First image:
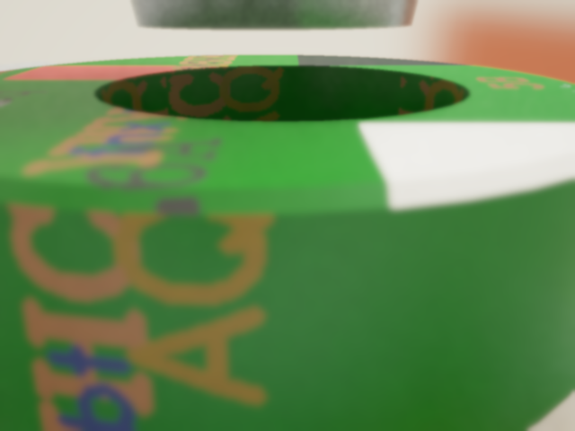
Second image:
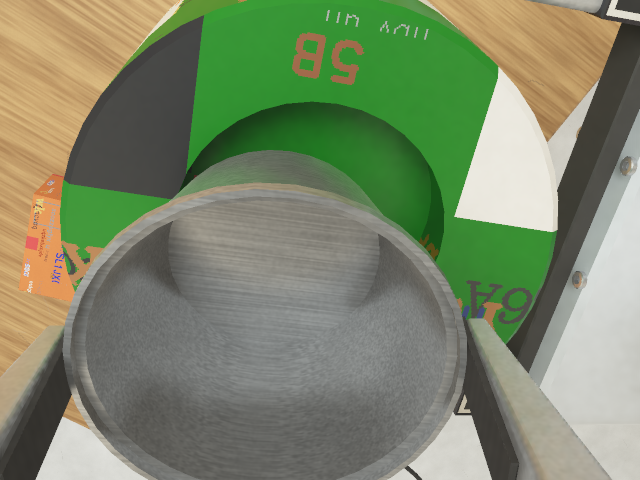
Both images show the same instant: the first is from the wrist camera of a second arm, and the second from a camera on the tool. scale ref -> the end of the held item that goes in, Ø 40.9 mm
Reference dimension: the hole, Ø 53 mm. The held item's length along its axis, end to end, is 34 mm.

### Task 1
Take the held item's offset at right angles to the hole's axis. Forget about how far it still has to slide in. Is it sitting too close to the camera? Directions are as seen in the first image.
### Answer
No
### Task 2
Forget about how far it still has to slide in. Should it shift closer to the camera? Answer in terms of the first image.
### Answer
Yes
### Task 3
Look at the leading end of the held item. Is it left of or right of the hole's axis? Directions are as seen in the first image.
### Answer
Left
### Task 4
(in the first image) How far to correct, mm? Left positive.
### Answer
-1 mm
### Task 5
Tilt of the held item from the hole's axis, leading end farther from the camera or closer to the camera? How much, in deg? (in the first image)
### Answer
Closer, 1°
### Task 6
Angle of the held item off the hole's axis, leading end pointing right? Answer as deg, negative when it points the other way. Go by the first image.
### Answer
0
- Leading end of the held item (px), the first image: [275, 24]
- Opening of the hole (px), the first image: [282, 85]
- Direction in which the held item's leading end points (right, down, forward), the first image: [0.00, 0.95, 0.32]
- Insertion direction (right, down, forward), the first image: [0.00, 0.94, 0.34]
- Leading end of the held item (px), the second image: [274, 253]
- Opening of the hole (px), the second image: [310, 233]
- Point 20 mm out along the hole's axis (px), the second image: [314, 287]
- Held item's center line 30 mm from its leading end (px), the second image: [268, 353]
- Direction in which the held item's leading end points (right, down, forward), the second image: [-0.03, -0.48, 0.88]
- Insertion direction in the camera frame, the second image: [-0.05, -0.48, 0.88]
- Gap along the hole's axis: 8 mm
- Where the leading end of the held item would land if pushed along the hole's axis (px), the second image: [274, 233]
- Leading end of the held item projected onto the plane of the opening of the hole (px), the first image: [275, 79]
